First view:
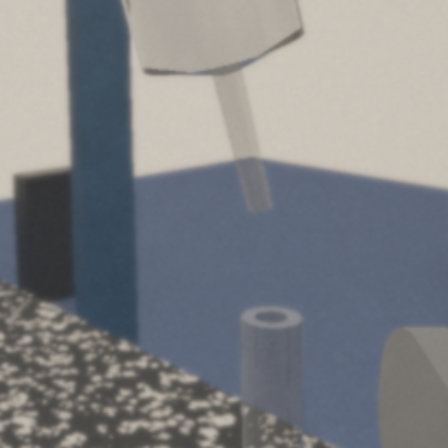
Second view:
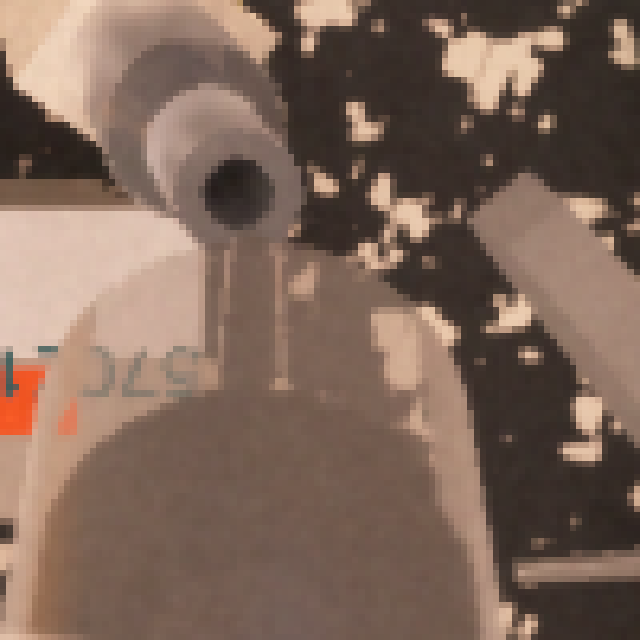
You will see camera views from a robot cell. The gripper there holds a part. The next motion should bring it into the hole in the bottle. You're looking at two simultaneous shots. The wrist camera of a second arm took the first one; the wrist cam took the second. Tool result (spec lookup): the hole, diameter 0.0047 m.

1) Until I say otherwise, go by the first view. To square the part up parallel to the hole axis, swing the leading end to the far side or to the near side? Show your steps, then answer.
If it were straight, the part would be seen about 77° from end-on
It's seen about 69° from end-on
Its tail end leans 77 - 69 = 8° to the near side, so its leading end points to the far side
Answer: Near side
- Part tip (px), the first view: (260, 207)
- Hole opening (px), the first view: (271, 317)
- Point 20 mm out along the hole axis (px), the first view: (270, 177)
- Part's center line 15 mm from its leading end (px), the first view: (235, 105)
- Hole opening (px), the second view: (238, 193)
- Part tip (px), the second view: (252, 258)
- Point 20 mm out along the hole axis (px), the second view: (278, 252)
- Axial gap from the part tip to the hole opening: 15.8 mm
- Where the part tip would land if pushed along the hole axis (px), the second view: (223, 211)
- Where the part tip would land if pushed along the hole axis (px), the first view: (261, 317)
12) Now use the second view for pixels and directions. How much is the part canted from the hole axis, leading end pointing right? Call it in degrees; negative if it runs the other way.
+7
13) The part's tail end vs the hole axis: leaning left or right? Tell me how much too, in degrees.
Left, 7°
